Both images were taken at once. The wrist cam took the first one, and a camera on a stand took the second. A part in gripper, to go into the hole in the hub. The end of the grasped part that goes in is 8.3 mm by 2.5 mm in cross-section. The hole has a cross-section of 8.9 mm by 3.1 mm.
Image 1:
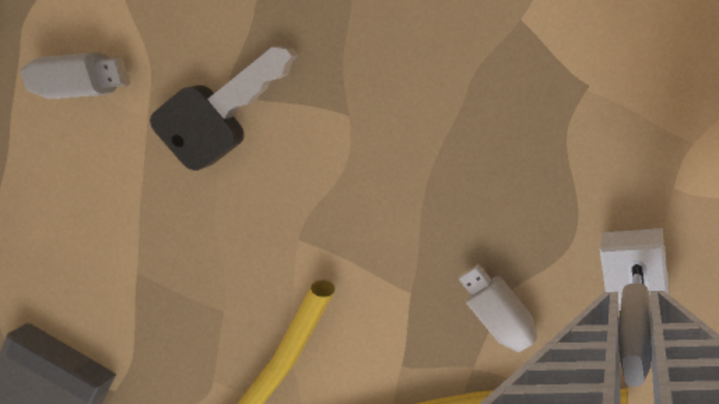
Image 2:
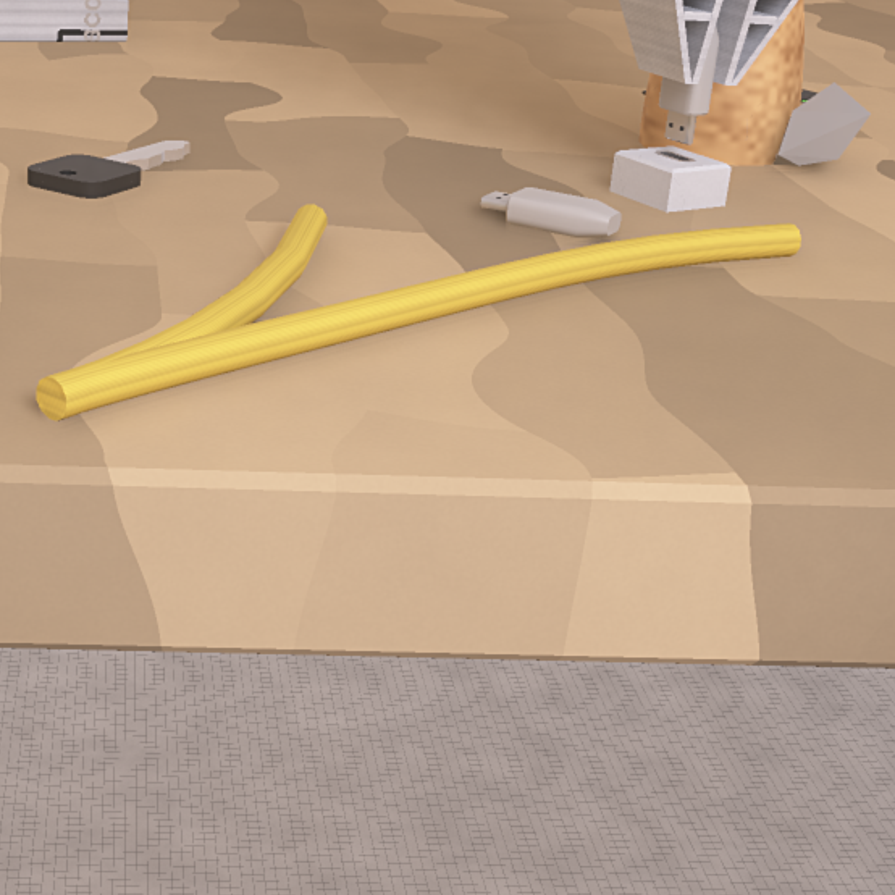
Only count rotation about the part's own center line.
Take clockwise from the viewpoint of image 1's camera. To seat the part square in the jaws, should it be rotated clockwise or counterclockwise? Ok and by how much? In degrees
5 degrees clockwise
